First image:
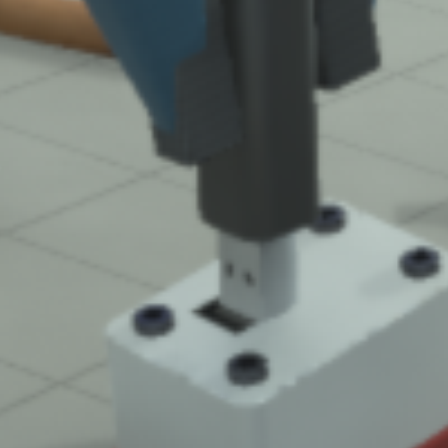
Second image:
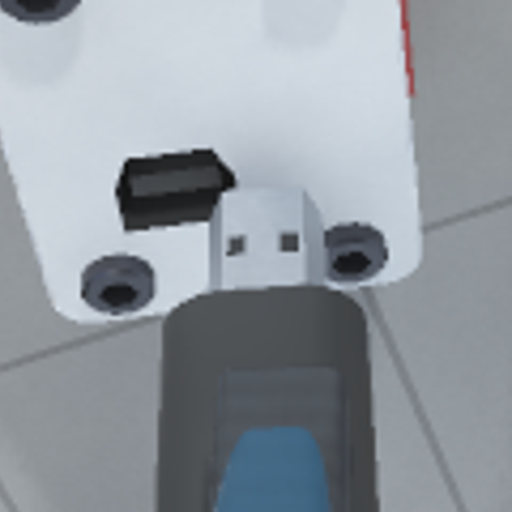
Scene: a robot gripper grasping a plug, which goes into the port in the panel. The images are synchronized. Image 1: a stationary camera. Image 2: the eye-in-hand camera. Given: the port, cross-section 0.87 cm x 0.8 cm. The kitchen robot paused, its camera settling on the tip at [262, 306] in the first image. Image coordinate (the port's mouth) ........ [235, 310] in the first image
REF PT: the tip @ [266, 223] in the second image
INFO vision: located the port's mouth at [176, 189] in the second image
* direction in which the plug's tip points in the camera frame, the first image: [0.03, 0.96, 0.27]
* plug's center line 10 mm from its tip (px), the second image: [267, 327]
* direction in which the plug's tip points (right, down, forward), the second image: [-0.05, -0.64, 0.76]
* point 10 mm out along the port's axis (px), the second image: [182, 300]
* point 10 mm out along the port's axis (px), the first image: [229, 243]
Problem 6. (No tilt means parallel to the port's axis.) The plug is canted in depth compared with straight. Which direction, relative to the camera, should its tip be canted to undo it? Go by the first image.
Away from the camera
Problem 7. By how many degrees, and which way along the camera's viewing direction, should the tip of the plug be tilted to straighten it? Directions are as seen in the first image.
7° away from the camera
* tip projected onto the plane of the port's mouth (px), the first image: [264, 329]
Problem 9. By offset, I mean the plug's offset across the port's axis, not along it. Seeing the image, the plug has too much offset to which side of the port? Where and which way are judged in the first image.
The right
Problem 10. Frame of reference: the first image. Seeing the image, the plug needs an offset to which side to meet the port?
The left
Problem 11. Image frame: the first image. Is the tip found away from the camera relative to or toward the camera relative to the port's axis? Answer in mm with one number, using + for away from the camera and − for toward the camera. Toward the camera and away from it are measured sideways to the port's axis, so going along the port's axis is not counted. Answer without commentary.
-5.2
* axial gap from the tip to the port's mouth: 3.5 mm
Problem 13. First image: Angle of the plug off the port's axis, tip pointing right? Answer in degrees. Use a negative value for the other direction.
-3
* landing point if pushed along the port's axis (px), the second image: [262, 185]
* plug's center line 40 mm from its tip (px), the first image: [252, 11]
